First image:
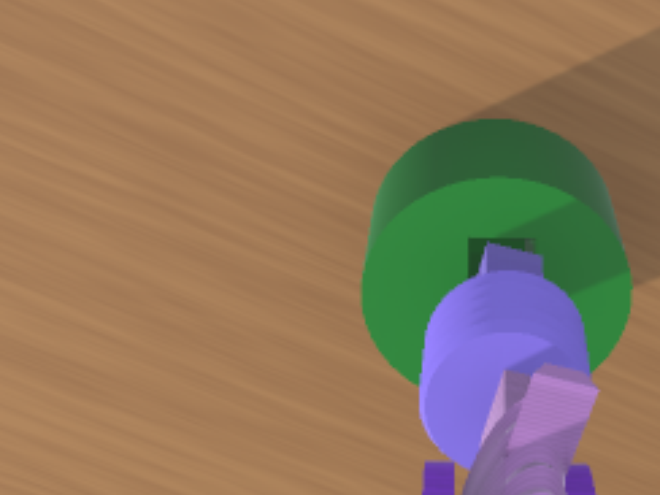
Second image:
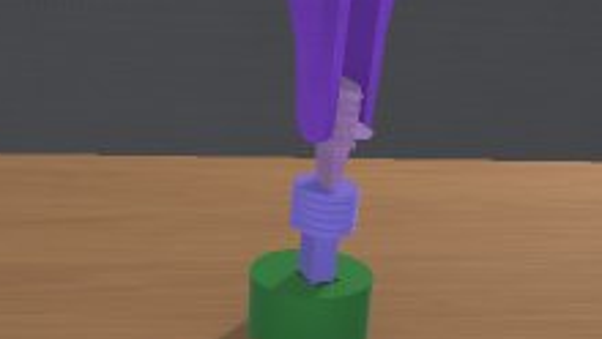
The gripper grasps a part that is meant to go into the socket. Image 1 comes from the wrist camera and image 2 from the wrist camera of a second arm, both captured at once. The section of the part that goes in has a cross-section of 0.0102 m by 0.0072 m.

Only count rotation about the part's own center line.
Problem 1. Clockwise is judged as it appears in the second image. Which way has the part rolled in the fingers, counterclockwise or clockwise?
clockwise

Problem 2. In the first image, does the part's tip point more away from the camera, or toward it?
away

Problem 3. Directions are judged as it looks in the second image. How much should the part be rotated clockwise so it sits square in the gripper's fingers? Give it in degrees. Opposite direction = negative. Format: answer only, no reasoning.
-14
